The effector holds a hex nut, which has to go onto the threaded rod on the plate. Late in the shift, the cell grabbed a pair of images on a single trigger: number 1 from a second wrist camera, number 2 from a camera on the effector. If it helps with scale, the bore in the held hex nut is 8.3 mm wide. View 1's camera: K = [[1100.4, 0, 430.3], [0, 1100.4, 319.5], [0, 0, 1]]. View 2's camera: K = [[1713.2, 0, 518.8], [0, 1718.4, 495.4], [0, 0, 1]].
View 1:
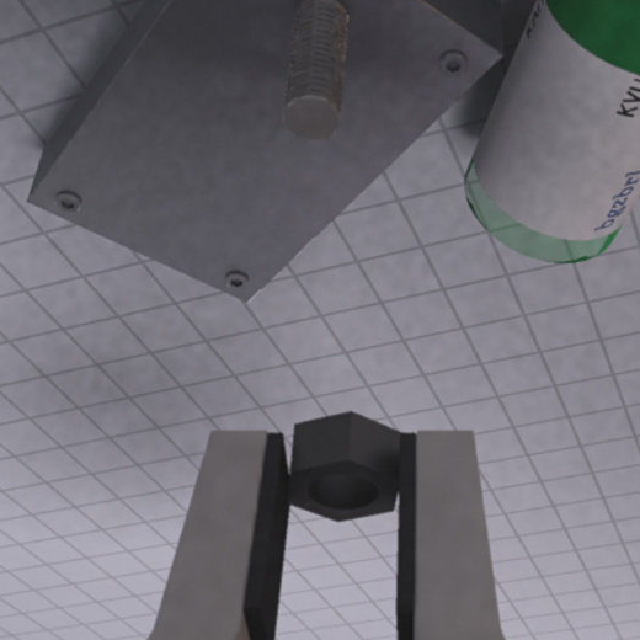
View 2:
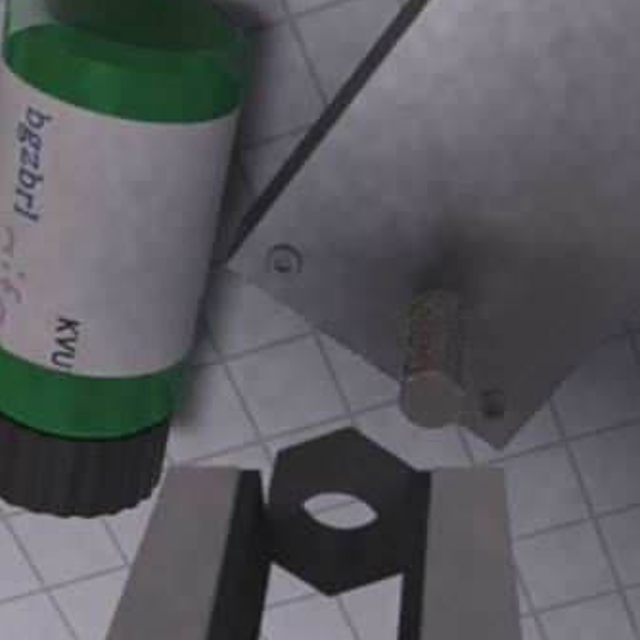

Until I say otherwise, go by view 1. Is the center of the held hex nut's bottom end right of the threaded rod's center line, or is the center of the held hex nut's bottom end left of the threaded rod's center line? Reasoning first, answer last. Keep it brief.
Leading end at [346, 442], threaded rod at [311, 119]
Gap along the axis ≈ 42.1 mm
Pushed straight on, it lands at [360, 196]
Its miss has a component of 54.2 px right
Scale that way ≈ 7.19 px/mm
Offset = 54.2 / 7.19 = 7.5 mm
Answer: right

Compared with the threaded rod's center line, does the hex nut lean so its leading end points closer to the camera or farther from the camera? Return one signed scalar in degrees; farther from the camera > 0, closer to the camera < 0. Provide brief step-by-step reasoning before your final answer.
If it were straight, the hex nut would be seen about 58° from end-on
It's seen about 58° from end-on
Its tail end leans 58 - 58 = 0°
Answer: 0

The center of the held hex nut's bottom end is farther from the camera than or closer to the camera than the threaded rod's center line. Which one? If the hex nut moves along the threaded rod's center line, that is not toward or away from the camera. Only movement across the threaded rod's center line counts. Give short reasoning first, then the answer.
View 1: leading end at [346, 442], threaded rod at [311, 119]
View 2: leading end at [343, 491], threaded rod at [430, 402]
Let g be the gap along the axis, d the offset away from view 1's camera, and s the offset to the right in view 1
s ≈ 7.5 mm
In view 1 it looks 37.8 mm out along the axis: 0.66 g + 0.75 d - 0.03 s = 37.8
In view 2 it looks 9.0 mm out along the axis: 0.5 g - 0.87 d - 0.01 s = 9.0
Solving: g = 42.0 mm, d = 13.7 mm
Answer: farther
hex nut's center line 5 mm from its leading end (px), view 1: [344, 478]
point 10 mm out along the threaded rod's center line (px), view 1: [306, 171]
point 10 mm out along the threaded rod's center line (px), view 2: [426, 446]
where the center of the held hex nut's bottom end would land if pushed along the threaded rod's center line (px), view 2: [376, 292]
